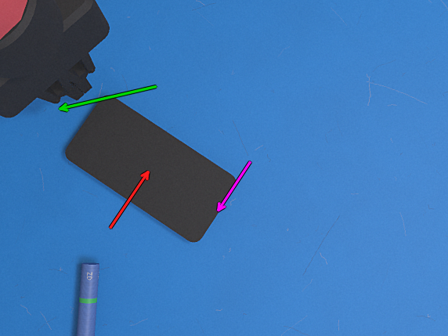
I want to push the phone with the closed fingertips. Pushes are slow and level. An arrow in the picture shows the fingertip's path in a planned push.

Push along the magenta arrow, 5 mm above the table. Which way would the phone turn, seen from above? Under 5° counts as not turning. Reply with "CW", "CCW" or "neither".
CW
